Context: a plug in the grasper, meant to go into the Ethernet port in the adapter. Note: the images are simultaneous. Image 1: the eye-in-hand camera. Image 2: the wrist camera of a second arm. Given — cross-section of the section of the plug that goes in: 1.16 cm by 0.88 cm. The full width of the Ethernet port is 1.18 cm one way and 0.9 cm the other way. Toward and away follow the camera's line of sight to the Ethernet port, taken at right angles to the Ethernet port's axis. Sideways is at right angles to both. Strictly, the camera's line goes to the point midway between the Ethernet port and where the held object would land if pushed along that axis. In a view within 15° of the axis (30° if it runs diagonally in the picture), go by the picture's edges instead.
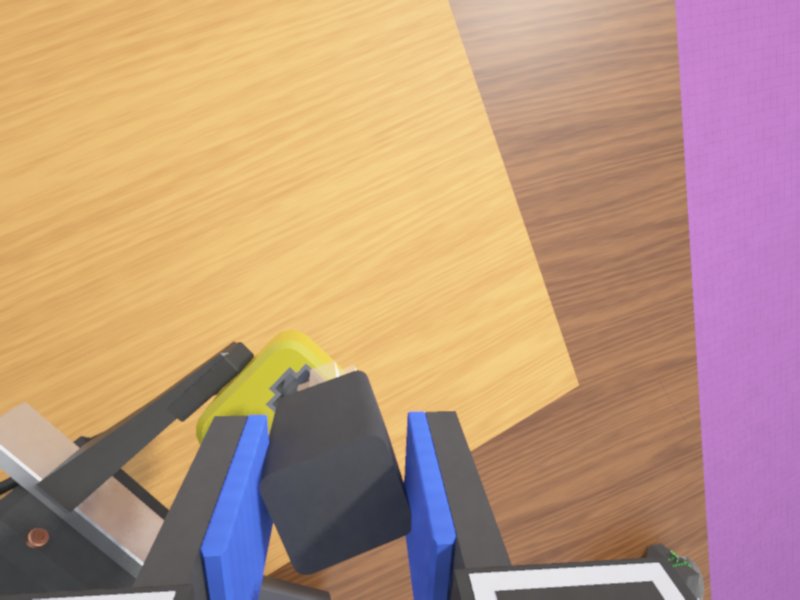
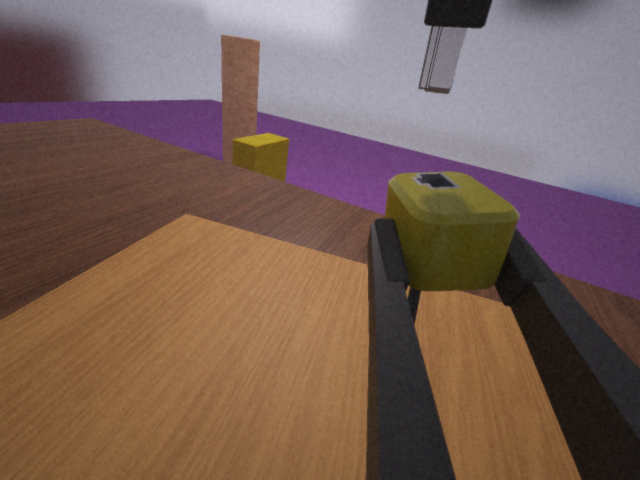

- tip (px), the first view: (332, 389)
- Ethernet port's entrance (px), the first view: (299, 395)
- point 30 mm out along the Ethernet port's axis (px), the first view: (294, 438)
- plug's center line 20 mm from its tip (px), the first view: (334, 433)
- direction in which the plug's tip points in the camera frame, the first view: [-0.17, -0.17, 0.97]
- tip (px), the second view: (438, 90)
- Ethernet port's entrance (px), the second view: (436, 180)
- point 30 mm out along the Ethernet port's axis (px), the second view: (458, 65)
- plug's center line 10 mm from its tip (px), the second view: (448, 49)
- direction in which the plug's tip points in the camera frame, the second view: [-0.05, 0.81, 0.59]
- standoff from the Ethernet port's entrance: 23.8 mm
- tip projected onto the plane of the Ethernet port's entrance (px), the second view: (424, 170)
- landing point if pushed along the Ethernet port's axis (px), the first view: (328, 365)

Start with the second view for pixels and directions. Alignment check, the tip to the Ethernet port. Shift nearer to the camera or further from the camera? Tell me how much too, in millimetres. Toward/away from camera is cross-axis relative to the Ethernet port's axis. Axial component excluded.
9.3 mm nearer

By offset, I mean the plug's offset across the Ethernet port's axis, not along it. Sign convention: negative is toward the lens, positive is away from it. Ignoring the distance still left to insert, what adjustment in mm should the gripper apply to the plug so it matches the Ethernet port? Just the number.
-9.3

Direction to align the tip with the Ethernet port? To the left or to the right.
right

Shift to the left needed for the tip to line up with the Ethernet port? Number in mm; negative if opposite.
-4.1

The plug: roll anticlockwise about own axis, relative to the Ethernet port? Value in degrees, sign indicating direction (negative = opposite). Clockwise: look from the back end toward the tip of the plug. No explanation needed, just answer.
-26

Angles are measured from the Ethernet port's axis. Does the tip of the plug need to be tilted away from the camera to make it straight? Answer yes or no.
no
